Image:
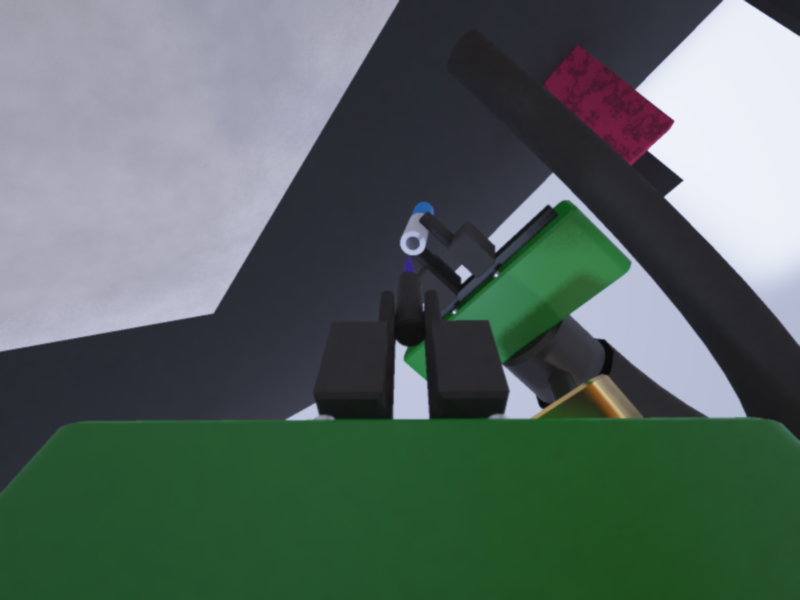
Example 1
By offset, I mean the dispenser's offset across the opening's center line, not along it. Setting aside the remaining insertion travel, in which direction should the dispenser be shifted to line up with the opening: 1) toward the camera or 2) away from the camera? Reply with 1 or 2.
1

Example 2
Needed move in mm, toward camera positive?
1 mm

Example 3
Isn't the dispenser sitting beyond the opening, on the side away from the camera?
Yes

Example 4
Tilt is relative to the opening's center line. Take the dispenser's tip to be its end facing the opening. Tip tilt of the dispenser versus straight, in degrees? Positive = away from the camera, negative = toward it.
+8°

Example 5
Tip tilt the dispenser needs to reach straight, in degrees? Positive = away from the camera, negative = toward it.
-8°

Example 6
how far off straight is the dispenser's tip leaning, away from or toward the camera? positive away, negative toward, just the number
+8°

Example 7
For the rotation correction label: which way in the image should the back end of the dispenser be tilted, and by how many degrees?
Left, 5°

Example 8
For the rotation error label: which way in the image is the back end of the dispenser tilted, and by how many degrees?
Right, 5°
